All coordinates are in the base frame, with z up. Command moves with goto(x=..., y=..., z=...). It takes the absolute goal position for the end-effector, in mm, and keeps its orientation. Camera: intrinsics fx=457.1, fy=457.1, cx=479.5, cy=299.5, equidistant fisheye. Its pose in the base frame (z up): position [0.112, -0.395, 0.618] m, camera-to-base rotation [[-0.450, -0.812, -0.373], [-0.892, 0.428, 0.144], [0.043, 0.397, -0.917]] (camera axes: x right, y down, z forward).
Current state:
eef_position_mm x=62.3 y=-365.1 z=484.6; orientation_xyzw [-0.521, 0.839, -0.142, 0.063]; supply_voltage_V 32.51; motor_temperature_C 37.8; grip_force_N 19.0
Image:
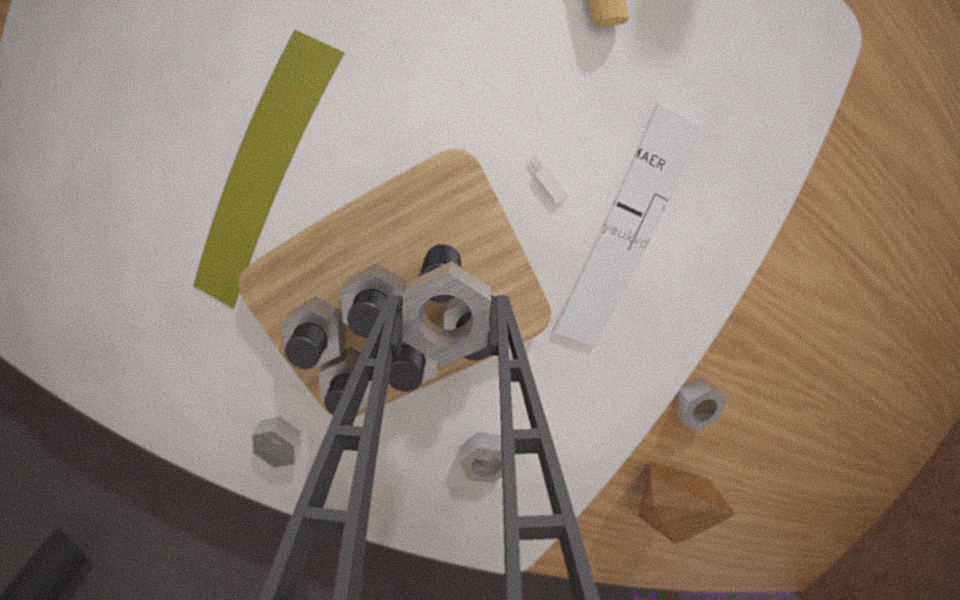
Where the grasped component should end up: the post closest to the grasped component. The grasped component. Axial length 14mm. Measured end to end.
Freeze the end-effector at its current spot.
goto(x=62.3, y=-365.1, z=484.6)
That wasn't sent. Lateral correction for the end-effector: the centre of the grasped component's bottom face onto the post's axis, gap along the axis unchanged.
goto(x=63.2, y=-361.5, z=484.6)
